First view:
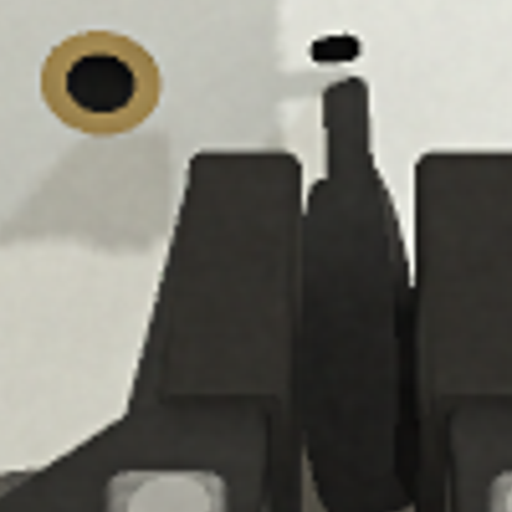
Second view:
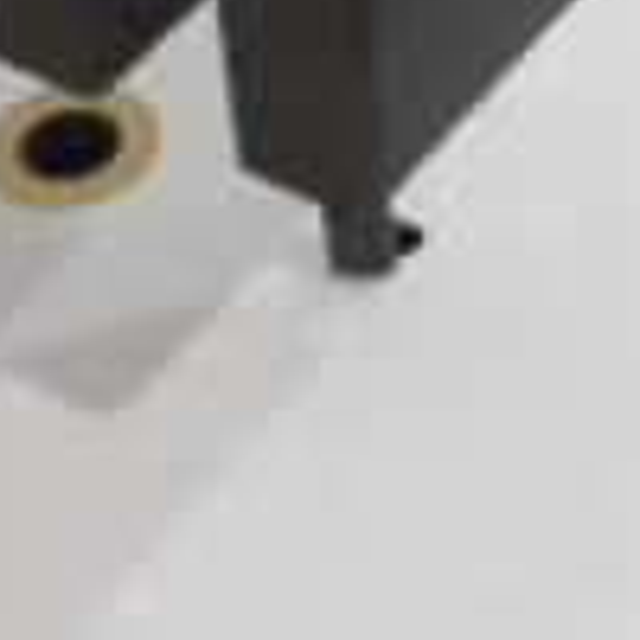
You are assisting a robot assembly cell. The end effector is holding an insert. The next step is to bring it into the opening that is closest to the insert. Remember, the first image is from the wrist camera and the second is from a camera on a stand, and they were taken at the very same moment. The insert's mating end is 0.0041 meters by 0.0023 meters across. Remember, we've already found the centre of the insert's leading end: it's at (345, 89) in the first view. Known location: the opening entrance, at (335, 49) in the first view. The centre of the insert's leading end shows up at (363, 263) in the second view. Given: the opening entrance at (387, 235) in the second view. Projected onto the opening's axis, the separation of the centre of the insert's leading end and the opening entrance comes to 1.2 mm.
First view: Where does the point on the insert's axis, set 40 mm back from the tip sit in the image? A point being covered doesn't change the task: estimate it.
(363, 455)
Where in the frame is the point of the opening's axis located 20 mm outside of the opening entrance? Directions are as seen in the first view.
(332, 190)
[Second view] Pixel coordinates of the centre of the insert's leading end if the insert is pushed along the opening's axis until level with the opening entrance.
(365, 277)
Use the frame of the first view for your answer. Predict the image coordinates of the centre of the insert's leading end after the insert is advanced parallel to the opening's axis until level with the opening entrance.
(345, 82)
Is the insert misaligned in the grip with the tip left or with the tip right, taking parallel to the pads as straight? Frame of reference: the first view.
Left
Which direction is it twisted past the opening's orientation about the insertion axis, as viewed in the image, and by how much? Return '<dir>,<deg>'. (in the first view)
counterclockwise,14
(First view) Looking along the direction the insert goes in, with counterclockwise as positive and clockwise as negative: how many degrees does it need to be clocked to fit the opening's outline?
-14°
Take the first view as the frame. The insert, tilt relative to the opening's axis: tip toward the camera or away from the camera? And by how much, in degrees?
Toward, 4°
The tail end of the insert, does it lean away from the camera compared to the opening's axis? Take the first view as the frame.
Yes
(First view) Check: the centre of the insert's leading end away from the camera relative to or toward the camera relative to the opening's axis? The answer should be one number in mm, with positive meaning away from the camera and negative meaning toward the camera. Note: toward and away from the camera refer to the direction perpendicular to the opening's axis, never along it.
+3.3
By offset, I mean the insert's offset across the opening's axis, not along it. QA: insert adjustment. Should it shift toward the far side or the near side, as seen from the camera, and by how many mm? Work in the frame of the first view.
Near side, 3.3 mm
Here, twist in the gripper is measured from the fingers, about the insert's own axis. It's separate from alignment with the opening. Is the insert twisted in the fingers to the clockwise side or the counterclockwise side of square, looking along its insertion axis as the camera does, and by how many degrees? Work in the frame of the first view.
the counterclockwise side, 23 degrees
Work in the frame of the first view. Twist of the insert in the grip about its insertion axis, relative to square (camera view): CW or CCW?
CCW
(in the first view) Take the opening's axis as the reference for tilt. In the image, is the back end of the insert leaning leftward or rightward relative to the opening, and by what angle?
Rightward, 2°
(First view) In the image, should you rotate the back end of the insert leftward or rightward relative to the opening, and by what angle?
Leftward, 2°
